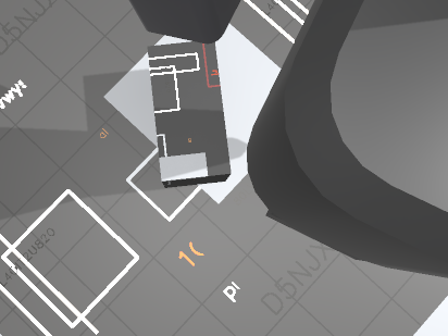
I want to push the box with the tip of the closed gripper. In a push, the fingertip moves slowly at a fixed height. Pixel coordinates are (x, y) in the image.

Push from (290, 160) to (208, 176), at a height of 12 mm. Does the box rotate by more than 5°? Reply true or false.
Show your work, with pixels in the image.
In the image, it goes mostly left.
The center of mass is at (188, 117).
The push's line passes below the center of mass.
Pushing left, below the center of mass, turns it clockwise.
Answer: true
